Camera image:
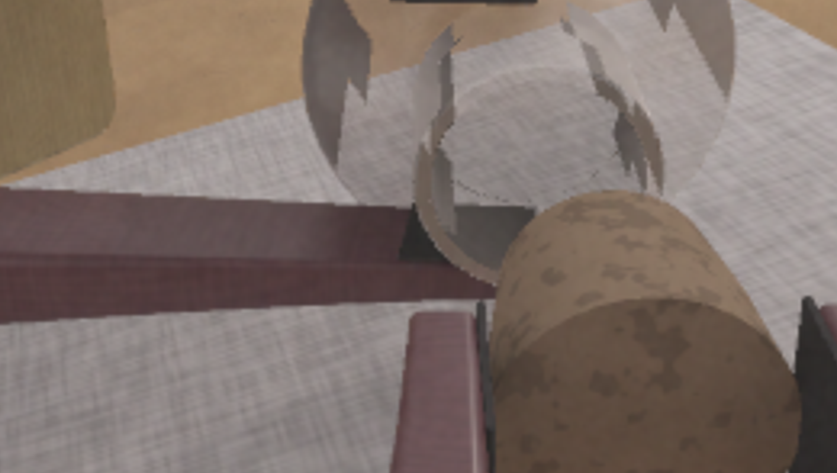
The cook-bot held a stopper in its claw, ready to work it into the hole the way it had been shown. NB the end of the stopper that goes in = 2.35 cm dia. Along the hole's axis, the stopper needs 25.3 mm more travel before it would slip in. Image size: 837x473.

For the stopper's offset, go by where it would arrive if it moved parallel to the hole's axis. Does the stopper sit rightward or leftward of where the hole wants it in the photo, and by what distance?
Rightward, 4.4 mm
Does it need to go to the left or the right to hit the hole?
left
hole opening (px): (539, 183)
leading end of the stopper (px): (606, 287)
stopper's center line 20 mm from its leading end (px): (637, 410)
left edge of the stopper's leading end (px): (500, 310)
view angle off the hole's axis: 26°
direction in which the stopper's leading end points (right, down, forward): [-0.01, -0.46, 0.89]
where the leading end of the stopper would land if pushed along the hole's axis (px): (577, 174)
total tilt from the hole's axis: 0°
